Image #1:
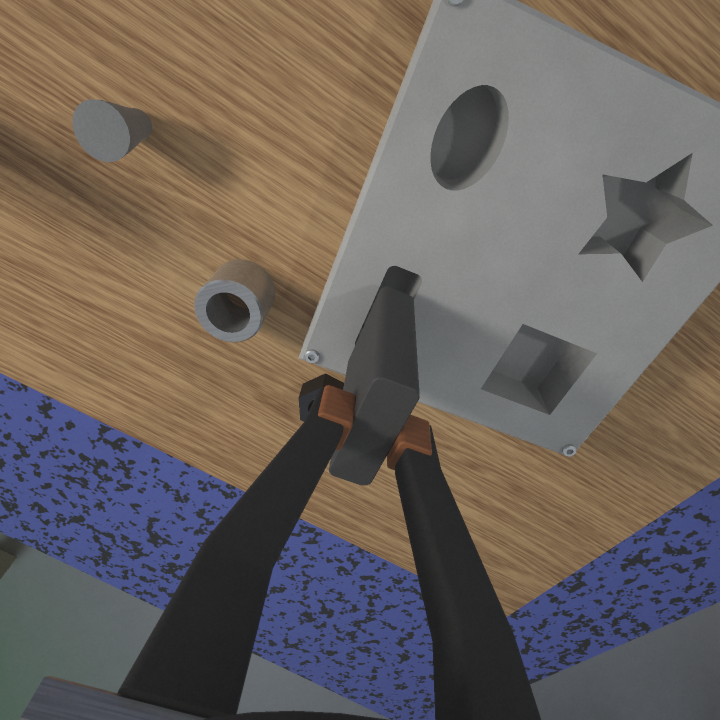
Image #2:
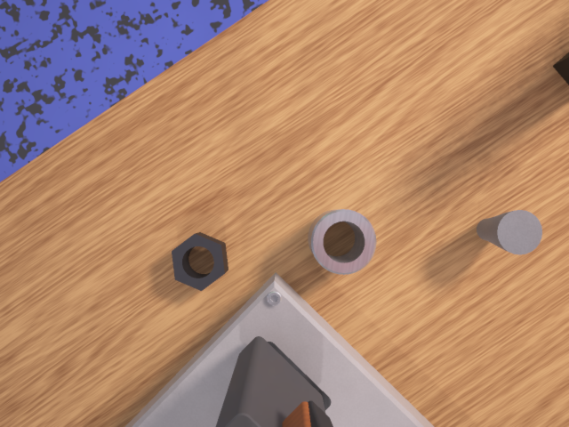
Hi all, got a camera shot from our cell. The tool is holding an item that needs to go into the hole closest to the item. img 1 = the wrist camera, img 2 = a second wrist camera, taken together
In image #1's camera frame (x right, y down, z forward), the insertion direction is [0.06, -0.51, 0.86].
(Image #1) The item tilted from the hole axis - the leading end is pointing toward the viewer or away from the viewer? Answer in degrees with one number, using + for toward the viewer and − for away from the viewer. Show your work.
If it were straight, the item would be seen about 28° from end-on
It's seen about 28° from end-on
Its tail end leans 28 - 28 = 0°
So: 0

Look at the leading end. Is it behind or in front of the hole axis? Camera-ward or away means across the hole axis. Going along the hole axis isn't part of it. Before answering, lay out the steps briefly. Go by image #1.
Image #1: leading end at x=379, y=332, hole at x=387, y=313
Image #2: leading end at x=280, y=377, hole at x=289, y=382
Let g be the gap along the axis, d the offset away from image #1's camera, and s the offset to the right in image #1
s ≈ -2.9 mm
In image #1 it looks 8.3 mm out along the axis: 0.43 g + 0.9 d + 0.01 s = 8.3
In image #2 it looks -2.0 mm out along the axis: 0.4 g - 0.39 d + 0.83 s = -2.0
Solving: g = 6.8 mm, d = 6.0 mm
So: behind
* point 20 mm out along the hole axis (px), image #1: x=386, y=335
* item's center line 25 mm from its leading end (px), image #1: x=377, y=363
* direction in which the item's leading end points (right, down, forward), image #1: [0.07, -0.51, 0.86]
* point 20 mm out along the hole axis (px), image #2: x=290, y=403
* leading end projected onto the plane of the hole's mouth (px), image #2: x=280, y=371
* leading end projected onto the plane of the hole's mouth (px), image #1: x=380, y=325
